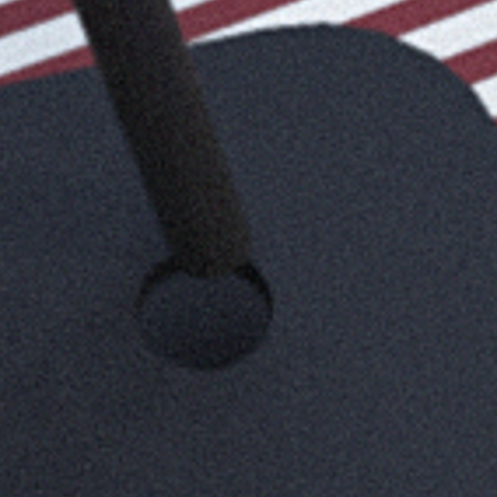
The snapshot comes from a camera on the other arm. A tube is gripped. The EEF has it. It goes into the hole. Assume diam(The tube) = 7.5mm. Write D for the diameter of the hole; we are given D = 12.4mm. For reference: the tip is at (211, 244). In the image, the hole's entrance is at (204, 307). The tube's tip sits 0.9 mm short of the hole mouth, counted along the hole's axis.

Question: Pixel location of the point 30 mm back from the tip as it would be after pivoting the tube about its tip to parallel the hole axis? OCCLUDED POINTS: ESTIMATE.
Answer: (207, 53)
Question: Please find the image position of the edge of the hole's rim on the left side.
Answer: (134, 309)
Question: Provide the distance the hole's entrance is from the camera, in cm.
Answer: 18.2 cm
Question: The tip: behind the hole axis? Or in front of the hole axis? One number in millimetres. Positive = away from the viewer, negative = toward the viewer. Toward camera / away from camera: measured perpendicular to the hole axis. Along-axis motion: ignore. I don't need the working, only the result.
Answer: +5.9
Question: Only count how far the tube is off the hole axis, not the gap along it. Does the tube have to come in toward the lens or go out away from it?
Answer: in
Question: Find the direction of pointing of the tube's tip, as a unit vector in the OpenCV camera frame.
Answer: [0.19, 0.67, 0.72]
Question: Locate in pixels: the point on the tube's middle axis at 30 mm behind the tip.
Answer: (135, 36)
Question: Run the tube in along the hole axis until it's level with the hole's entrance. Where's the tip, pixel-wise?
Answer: (211, 249)
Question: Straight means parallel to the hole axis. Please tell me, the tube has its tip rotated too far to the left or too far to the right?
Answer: Too far to the right.
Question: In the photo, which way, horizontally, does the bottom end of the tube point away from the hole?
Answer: Right
